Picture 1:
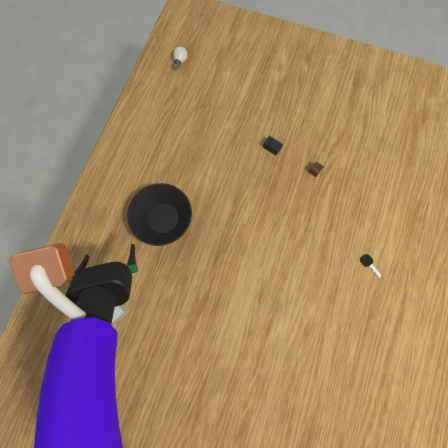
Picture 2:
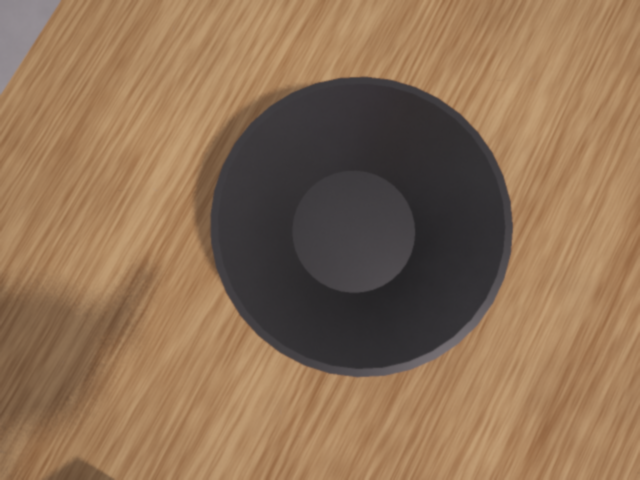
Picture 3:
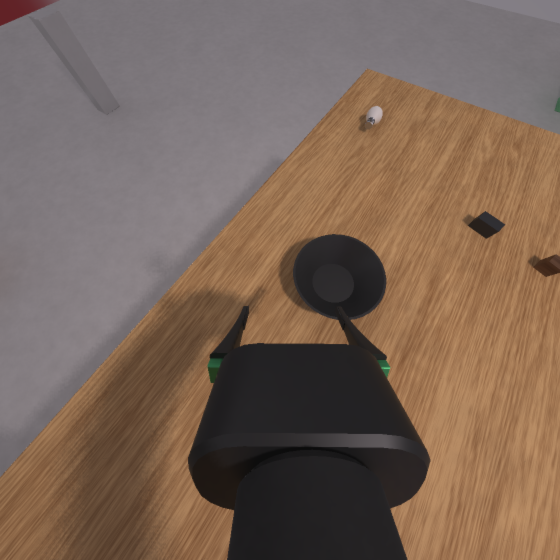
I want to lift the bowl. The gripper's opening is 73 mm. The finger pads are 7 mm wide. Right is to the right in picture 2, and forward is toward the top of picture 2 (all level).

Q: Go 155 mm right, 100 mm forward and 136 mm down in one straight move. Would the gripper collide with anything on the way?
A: Yes
